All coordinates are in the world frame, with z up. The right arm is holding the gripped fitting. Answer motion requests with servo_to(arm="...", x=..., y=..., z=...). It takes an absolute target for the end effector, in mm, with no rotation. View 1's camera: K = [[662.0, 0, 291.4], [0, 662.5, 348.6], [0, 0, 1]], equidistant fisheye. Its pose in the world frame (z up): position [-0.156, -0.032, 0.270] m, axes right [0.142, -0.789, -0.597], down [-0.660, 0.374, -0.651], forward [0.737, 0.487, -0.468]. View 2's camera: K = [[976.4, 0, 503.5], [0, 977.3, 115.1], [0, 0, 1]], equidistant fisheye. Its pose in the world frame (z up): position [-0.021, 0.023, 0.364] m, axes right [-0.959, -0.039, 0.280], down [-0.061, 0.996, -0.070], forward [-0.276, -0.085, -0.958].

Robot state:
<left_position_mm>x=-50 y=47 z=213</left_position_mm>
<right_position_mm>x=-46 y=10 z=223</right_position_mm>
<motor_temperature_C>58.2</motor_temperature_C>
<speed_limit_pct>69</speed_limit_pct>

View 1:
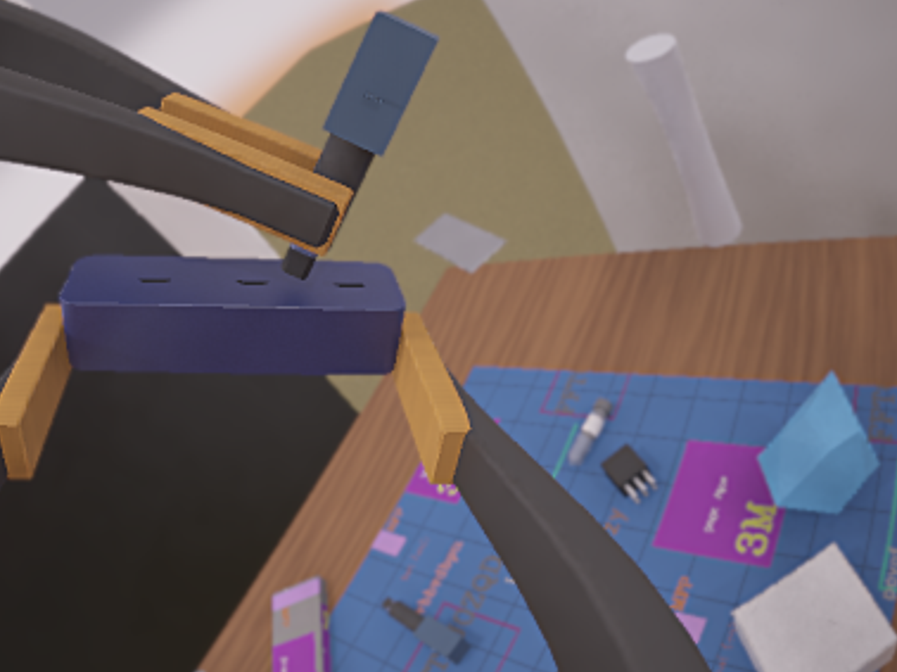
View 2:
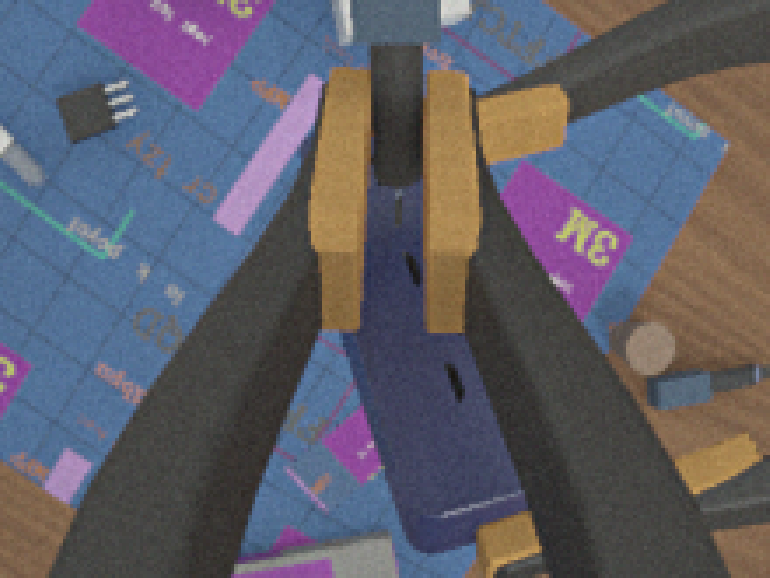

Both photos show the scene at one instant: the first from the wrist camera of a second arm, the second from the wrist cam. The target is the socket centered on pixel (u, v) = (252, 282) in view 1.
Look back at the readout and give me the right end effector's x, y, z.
x=-46 y=10 z=223
